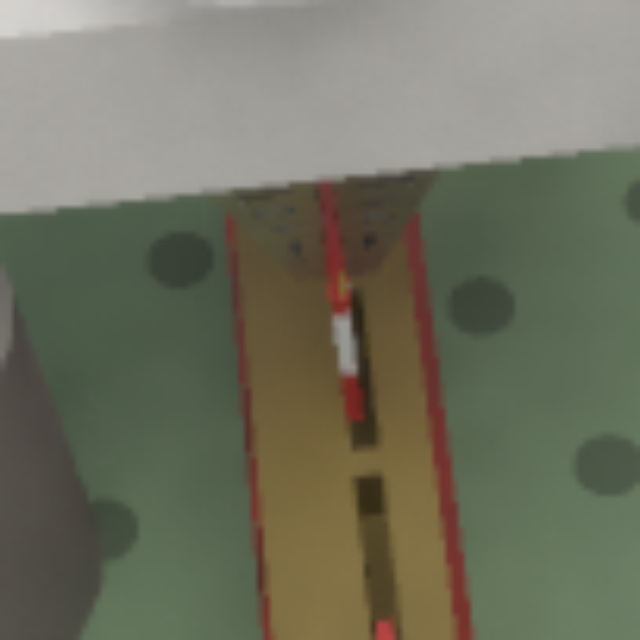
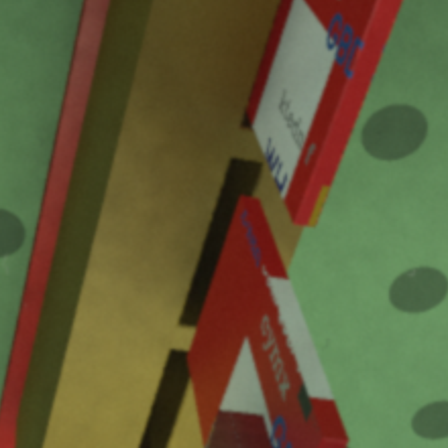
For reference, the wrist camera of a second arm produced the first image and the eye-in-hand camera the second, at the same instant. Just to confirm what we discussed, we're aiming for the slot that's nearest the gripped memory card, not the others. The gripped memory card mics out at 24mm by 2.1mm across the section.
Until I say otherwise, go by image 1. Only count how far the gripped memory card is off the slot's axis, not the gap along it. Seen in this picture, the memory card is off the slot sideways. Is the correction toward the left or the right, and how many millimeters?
Toward the right, 1 mm
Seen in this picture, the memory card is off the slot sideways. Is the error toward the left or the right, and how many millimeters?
Toward the left, 1 mm
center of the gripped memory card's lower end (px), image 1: (347, 347)
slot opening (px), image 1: (356, 368)
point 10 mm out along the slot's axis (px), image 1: (351, 332)
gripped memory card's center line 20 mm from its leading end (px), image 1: (337, 270)
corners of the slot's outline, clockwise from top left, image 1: (334, 292), (360, 289), (378, 446), (351, 449)
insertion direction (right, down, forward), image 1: [0.00, 0.44, 0.90]
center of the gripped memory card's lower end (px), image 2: (220, 280)
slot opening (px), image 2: (218, 249)
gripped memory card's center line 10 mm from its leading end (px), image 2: (237, 344)
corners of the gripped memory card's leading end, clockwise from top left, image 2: (240, 194), (258, 197), (203, 357), (186, 355)
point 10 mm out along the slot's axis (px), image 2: (234, 305)
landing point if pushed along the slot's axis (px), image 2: (212, 247)
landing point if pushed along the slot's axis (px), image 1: (350, 368)
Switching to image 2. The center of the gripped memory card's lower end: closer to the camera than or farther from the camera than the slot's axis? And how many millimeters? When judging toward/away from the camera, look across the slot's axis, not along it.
0 mm
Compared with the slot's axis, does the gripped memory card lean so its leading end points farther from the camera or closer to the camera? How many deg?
0°
